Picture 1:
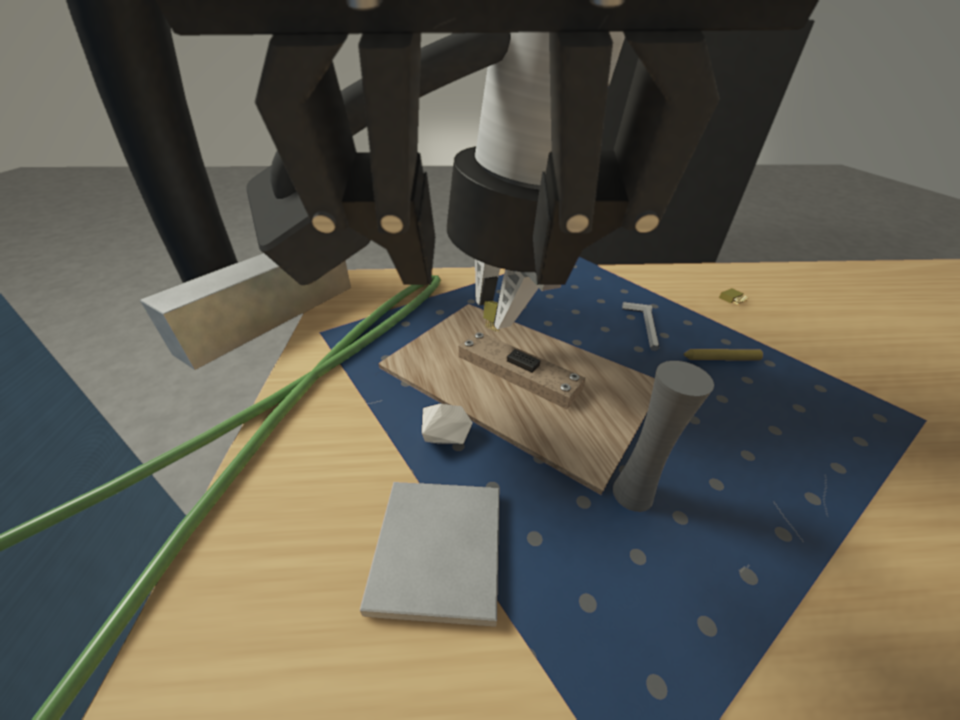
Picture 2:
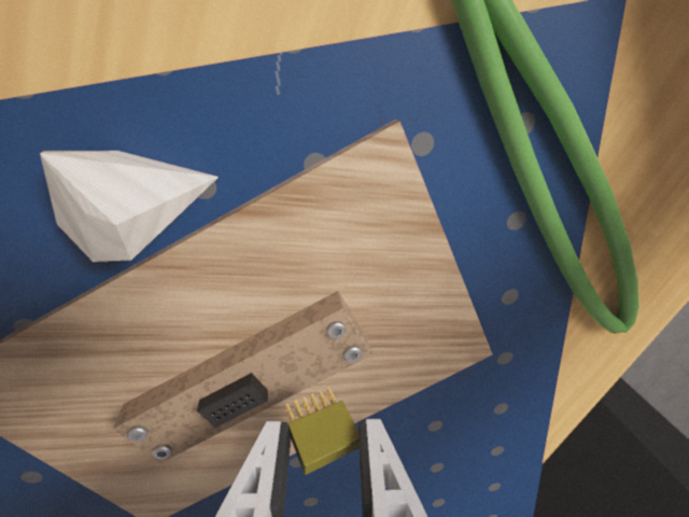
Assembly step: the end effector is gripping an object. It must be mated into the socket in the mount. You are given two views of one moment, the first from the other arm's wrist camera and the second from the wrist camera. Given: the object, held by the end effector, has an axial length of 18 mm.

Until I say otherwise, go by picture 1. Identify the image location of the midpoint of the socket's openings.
(523, 357)
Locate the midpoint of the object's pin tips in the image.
(491, 329)
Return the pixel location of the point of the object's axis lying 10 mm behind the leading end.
(493, 314)
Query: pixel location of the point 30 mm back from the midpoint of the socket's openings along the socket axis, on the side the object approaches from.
(527, 318)
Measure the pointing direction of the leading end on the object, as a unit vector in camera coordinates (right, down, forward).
[-0.10, 0.95, 0.29]
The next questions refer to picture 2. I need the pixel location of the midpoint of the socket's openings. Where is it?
(232, 407)
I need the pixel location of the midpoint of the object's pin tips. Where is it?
(307, 398)
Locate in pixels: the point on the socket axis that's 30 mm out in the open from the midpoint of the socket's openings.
(223, 502)
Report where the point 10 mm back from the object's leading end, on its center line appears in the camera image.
(321, 429)
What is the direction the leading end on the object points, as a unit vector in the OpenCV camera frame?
[-0.44, -0.62, 0.65]
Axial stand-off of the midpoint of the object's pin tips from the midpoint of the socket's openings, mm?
11.0 mm
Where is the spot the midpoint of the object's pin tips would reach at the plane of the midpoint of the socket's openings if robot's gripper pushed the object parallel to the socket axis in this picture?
(304, 371)
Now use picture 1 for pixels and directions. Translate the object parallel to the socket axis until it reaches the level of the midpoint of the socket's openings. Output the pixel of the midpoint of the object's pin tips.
(491, 342)
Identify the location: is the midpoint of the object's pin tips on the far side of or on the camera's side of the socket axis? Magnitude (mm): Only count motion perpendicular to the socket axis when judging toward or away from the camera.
13.8 mm to the far side
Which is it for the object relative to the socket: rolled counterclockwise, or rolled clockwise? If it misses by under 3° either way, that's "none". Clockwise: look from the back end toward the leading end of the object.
Clockwise
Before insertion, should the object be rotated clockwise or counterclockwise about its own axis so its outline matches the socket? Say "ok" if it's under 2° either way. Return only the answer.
Counterclockwise
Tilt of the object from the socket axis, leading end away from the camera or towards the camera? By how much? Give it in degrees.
21.4° towards
